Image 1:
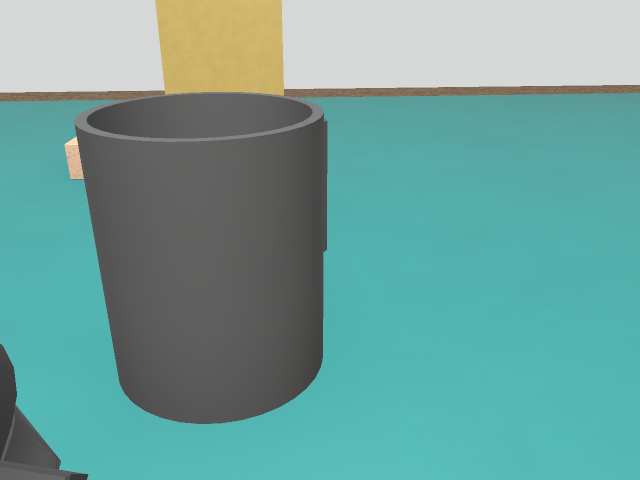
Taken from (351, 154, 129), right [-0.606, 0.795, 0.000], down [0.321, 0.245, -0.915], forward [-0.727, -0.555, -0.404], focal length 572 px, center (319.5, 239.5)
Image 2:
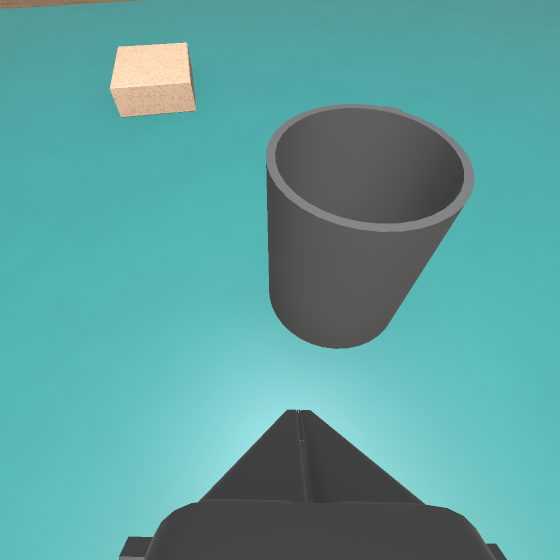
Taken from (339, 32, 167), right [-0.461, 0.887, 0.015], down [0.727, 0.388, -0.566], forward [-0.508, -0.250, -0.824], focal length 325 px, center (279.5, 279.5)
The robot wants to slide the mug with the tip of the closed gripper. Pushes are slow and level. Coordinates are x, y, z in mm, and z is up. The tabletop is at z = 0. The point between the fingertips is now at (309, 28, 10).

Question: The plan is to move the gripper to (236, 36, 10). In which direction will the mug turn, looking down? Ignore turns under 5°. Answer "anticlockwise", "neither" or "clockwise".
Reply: anticlockwise

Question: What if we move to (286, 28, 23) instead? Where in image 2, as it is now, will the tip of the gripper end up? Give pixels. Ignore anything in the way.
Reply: (321, 371)
